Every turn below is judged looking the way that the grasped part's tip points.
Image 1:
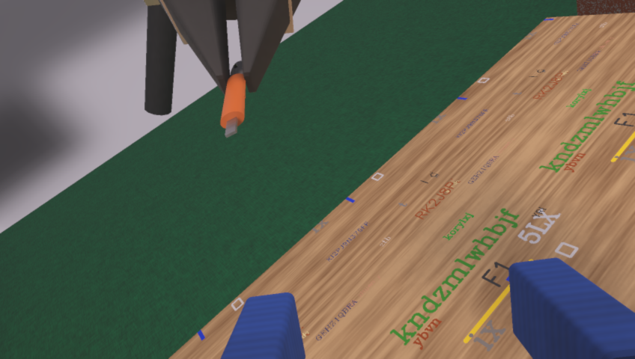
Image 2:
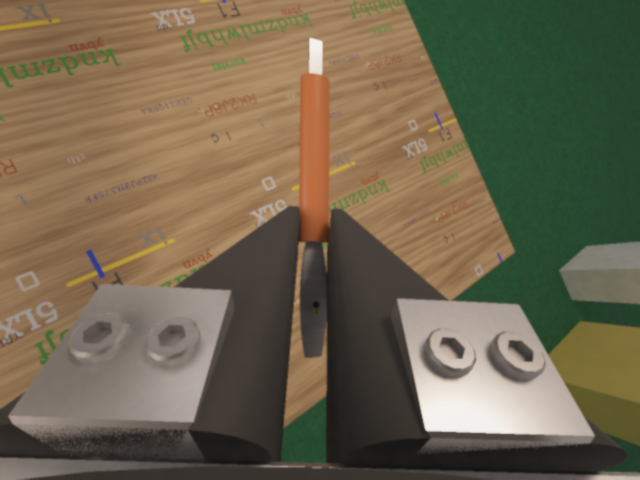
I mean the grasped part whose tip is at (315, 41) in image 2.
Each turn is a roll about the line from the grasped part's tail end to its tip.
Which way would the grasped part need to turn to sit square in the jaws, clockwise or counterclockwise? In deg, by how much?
19° counterclockwise
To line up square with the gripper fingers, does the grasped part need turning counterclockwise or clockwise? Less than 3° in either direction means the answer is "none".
counterclockwise
